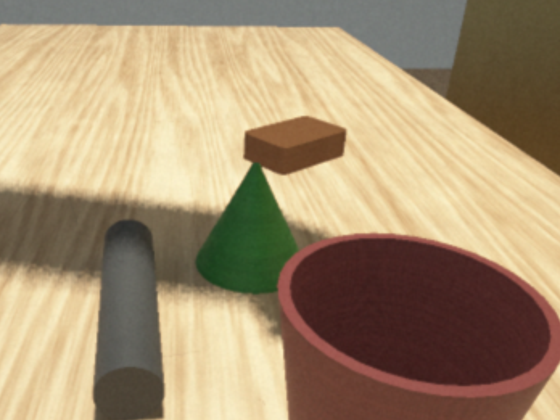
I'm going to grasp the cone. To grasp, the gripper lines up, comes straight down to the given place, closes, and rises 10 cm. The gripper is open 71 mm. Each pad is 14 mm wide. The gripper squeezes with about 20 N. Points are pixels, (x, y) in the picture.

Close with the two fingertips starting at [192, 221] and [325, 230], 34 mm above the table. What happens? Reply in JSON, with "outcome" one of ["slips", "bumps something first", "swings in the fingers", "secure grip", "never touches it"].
{"outcome": "slips"}
